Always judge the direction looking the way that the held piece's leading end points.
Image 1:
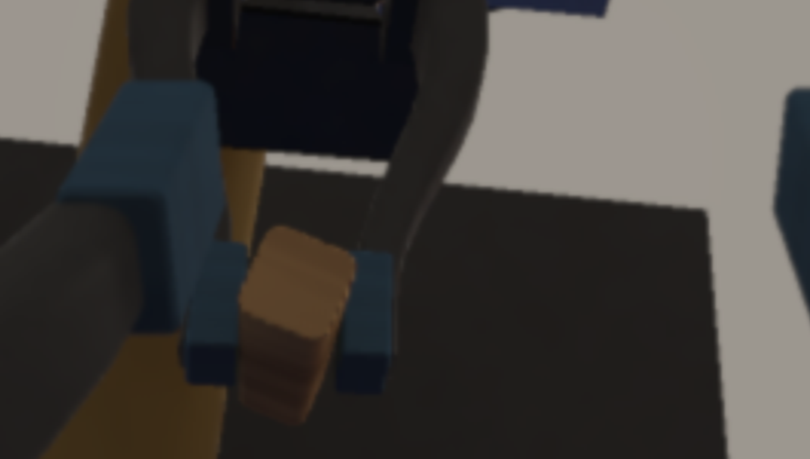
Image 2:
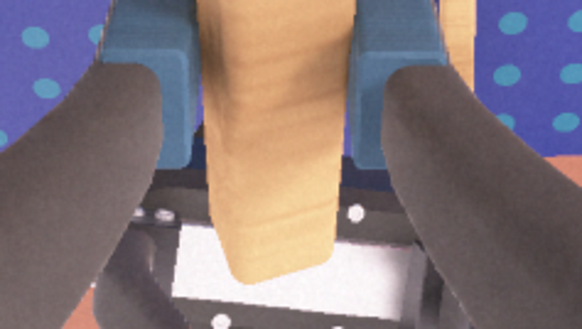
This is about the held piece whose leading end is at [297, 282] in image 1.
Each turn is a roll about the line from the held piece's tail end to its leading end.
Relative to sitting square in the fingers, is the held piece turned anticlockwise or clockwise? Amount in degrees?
Anticlockwise, 19.2 degrees
